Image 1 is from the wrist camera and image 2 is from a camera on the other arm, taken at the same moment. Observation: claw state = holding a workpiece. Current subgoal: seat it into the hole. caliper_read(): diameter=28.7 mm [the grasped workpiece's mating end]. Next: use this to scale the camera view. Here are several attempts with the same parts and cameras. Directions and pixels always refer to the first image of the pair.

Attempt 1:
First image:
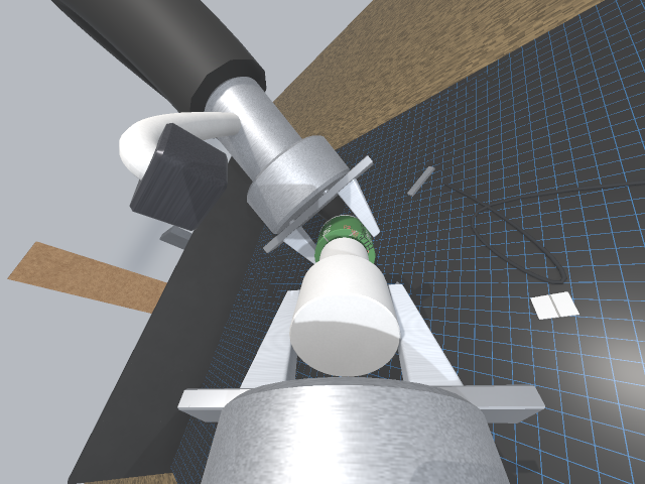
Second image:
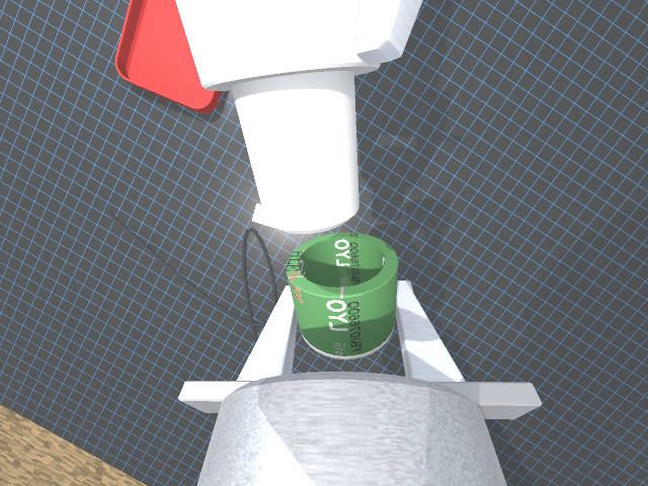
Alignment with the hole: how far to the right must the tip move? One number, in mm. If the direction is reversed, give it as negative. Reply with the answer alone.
0.3

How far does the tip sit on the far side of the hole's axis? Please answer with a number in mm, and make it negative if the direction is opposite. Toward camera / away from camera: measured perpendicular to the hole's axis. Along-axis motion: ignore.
-11.0

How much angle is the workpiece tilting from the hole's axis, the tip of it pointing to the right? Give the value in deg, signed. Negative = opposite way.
0
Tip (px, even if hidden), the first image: (344, 258)

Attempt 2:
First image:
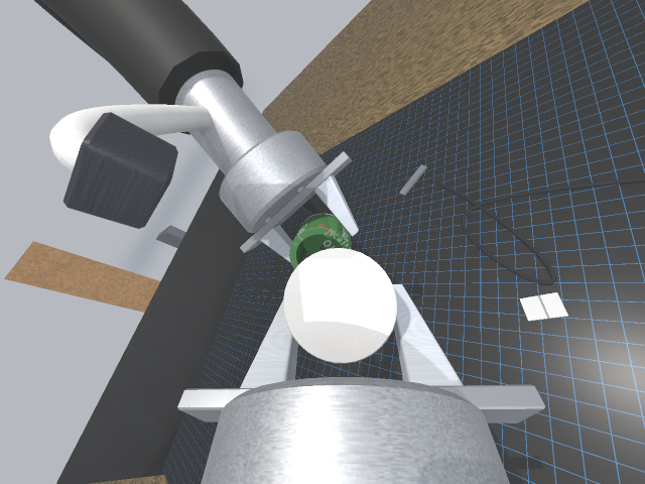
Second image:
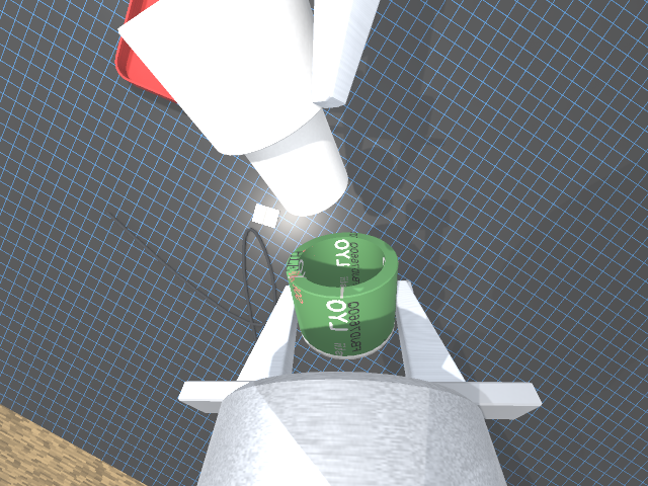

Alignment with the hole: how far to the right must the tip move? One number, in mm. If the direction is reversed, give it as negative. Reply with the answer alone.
-19.6

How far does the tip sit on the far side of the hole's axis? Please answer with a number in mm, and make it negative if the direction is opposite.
7.0

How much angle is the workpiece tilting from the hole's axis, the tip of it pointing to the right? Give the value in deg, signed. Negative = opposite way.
7
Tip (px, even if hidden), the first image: (348, 285)

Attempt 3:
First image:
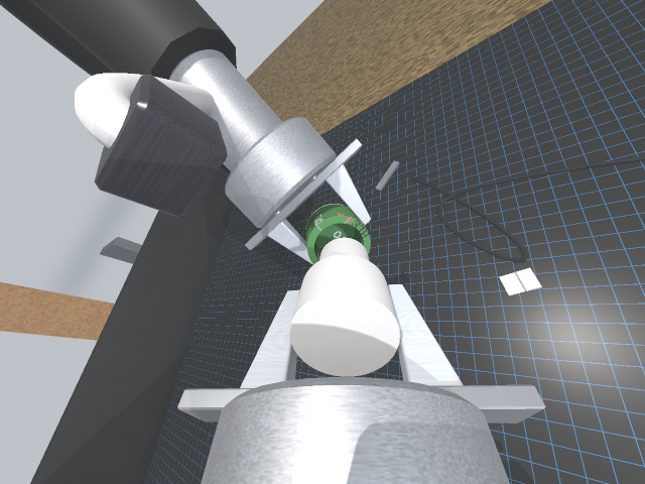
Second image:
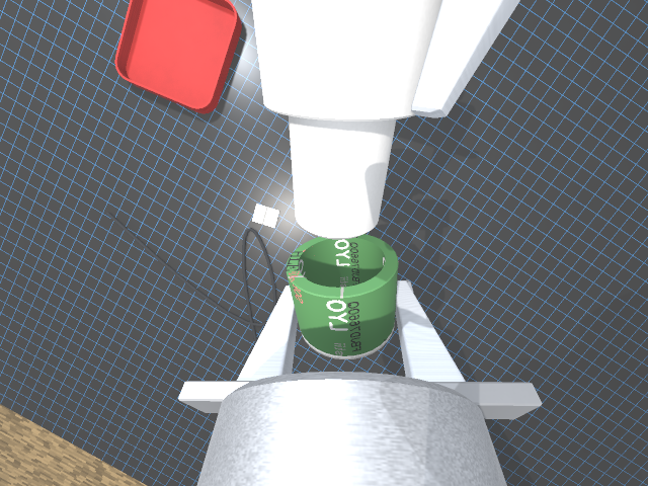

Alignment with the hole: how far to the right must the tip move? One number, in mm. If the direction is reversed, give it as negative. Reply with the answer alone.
-0.3

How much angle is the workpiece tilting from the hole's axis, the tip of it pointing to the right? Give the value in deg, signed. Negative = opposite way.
9
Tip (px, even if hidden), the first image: (344, 258)

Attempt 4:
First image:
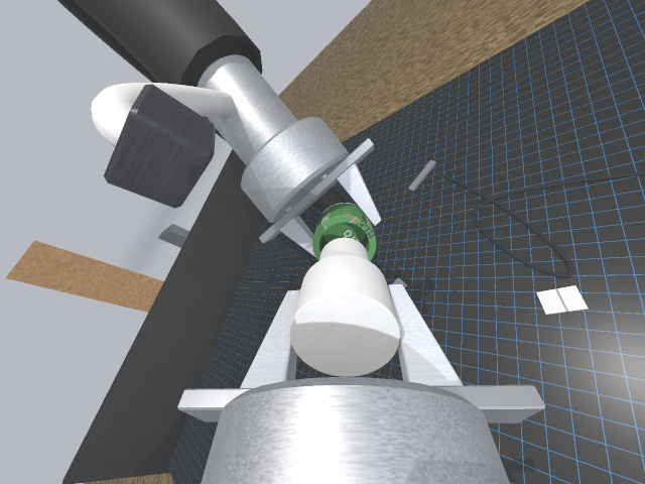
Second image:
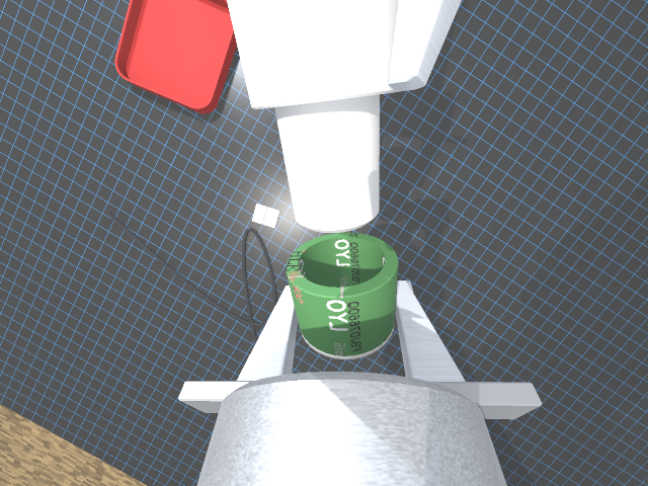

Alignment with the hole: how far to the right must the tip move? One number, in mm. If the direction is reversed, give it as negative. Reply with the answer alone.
0.0

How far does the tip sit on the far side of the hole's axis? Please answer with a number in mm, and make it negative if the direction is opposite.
0.0

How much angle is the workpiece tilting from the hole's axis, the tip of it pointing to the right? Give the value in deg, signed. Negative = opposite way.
0
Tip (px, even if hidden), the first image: (344, 258)
